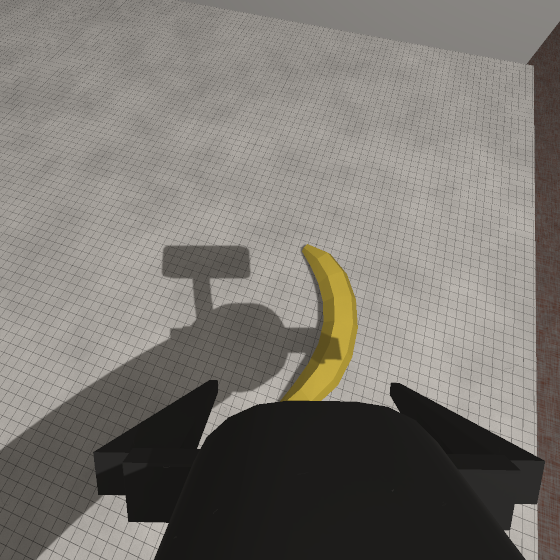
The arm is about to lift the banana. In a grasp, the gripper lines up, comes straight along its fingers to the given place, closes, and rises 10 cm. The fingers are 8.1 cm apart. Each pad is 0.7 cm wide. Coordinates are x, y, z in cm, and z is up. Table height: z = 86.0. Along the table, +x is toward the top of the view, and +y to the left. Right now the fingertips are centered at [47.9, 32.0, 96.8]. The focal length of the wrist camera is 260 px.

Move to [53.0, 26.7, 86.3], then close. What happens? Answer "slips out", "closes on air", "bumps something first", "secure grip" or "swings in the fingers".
secure grip

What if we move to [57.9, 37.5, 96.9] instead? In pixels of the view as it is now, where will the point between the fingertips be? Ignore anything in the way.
[207, 208]

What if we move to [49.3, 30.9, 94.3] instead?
[318, 359]

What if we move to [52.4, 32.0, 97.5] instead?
[301, 292]

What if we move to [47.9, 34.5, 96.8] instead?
[251, 387]

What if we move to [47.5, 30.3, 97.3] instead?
[341, 396]

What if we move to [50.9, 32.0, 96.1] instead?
[300, 326]

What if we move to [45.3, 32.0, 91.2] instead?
[298, 427]

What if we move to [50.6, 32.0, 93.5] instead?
[298, 338]
